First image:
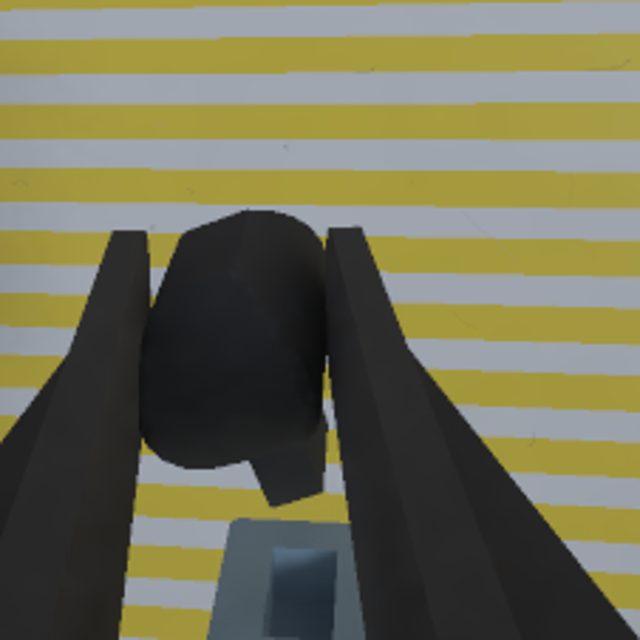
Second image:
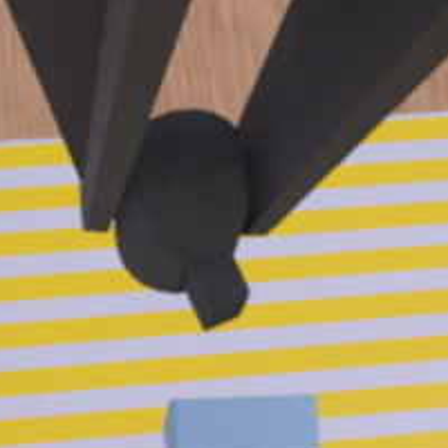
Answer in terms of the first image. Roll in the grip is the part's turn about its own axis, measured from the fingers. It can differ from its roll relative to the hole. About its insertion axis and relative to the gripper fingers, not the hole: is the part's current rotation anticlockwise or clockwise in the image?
clockwise

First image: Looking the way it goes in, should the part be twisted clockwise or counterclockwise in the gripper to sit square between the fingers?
It should be twisted counterclockwise in the gripper.

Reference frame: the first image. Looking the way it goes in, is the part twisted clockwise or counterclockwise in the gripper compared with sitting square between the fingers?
It's twisted clockwise in the gripper.

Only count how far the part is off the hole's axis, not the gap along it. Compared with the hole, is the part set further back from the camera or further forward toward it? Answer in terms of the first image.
Further back

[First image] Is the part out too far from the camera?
Yes

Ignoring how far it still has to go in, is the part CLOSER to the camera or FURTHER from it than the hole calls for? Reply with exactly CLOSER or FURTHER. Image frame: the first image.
FURTHER

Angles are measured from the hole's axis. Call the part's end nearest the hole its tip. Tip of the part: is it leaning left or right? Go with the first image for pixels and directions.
Right.

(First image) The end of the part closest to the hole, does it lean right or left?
It leans right.

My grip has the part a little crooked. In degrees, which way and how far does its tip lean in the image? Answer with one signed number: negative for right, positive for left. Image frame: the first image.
-22°
